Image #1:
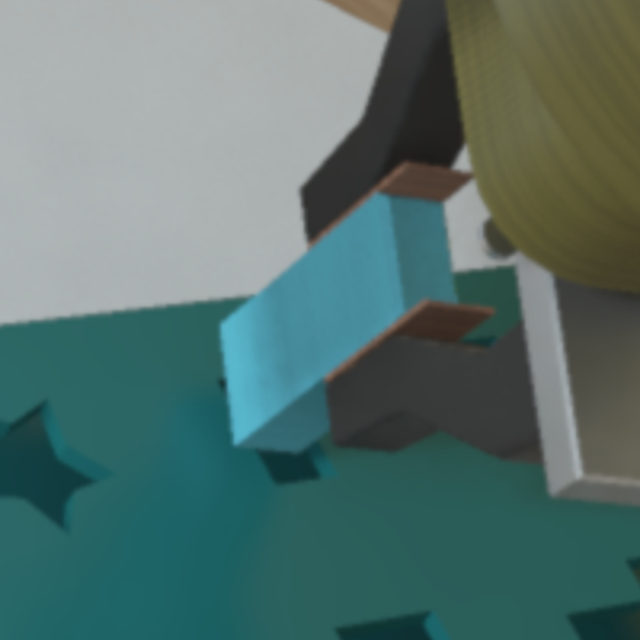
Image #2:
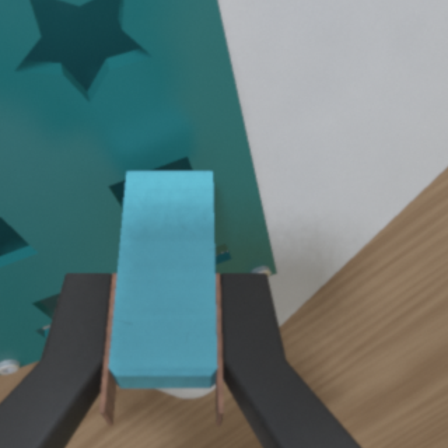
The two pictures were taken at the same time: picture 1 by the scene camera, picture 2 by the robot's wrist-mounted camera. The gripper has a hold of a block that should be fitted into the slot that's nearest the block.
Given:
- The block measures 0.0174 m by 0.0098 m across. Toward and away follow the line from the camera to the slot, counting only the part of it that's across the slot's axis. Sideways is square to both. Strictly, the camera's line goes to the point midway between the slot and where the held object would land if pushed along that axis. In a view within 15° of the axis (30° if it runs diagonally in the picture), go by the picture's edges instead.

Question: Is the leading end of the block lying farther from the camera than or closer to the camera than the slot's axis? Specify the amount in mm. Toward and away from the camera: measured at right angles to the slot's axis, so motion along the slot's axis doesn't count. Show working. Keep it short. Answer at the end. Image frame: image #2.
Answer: Image #2: tip at (170, 182), slot at (154, 185)
Image #1: tip at (255, 391), slot at (277, 427)
Let g be the gap along the axis, d the offset away from image #2's camera, and s the offset to the right in image #2
s ≈ 3.5 mm
In image #2 it looks 0.3 mm out along the axis: 0.78 g + 0.63 d - 0.01 s = 0.3
In image #1 it looks -5.1 mm across the axis (right is positive): 0.68 d - 0.73 s = -5.1
Solving: g = 3.5 mm, d = -3.7 mm
Answer: closer, 3.7 mm

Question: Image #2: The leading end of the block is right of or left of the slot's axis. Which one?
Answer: right

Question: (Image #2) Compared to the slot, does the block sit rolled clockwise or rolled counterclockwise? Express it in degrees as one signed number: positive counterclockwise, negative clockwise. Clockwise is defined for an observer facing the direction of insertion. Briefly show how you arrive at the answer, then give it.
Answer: Across its tip, its midline runs from (134, 182) to (207, 182)
Matched to the slot, that would run from (136, 187) to (206, 177)
So it's rolled about 13° clockwise
Answer: -13

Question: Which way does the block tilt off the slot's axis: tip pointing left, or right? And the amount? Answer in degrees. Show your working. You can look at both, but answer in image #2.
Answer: Tip at (170, 182)
30 mm back along its center line: (166, 316)
If it were straight, that would be at (212, 307)
The difference has a component of 46.5 px left
At about 5.62 px/mm, that's 46.5 / 5.62 = 8.3 mm
Its tail end leans asin(8.3 / 30) = 16° that way, so its tip points right
Answer: right, 16°

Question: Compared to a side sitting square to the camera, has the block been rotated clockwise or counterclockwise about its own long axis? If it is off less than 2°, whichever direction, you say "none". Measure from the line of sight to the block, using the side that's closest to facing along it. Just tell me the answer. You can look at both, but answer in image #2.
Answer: counterclockwise
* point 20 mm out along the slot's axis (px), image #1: (340, 331)
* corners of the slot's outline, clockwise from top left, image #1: (217, 380), (280, 371), (338, 476), (275, 485)
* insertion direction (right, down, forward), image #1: [-0.35, 0.54, 0.77]
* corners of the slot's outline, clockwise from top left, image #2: (108, 186), (187, 156), (198, 184), (124, 212)
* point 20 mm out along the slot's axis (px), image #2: (177, 260)
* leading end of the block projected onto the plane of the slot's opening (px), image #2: (166, 170)
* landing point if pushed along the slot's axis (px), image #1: (244, 408)

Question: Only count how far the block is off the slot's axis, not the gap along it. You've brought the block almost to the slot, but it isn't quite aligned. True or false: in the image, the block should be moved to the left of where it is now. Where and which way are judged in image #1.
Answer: False

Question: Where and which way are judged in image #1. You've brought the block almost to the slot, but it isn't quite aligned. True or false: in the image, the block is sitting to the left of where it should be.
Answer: True
